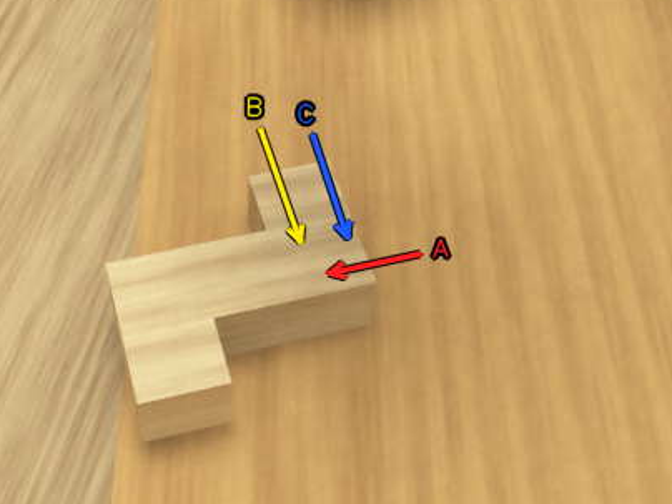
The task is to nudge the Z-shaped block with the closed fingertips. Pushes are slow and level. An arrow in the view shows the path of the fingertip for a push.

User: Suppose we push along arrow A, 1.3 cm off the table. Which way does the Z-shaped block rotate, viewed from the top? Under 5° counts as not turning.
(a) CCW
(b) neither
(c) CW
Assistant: b
